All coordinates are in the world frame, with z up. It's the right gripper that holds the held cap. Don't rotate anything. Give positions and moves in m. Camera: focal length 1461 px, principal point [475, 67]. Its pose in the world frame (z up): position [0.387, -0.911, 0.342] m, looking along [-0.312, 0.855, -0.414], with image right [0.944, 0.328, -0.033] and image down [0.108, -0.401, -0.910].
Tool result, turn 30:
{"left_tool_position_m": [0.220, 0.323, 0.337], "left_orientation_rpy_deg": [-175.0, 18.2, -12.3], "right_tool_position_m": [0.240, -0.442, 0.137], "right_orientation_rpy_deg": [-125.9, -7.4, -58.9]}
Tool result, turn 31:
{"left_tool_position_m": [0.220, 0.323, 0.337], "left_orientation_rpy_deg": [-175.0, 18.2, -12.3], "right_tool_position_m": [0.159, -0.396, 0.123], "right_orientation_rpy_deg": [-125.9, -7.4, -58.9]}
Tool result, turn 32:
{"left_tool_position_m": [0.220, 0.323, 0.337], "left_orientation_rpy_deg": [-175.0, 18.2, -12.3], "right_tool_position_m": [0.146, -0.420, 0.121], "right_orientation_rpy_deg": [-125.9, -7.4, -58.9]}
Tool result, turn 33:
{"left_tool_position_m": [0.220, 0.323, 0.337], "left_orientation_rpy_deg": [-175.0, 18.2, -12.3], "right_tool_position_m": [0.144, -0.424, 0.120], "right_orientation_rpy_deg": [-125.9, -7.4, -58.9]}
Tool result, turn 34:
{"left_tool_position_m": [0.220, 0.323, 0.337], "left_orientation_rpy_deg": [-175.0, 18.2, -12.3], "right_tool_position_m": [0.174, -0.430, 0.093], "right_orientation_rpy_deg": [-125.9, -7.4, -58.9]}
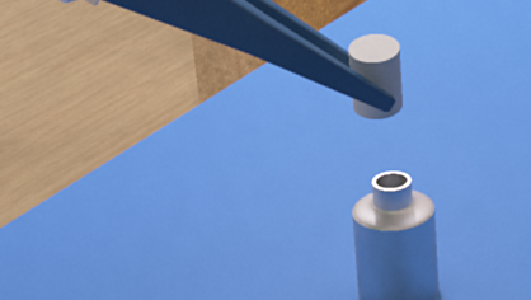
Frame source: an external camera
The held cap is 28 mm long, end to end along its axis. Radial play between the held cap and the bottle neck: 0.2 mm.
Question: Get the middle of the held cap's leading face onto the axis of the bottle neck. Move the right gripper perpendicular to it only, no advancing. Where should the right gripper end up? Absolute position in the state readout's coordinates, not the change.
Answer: [0.177, -0.429, 0.093]
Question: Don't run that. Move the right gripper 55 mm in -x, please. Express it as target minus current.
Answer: [-0.055, 0.000, 0.000]
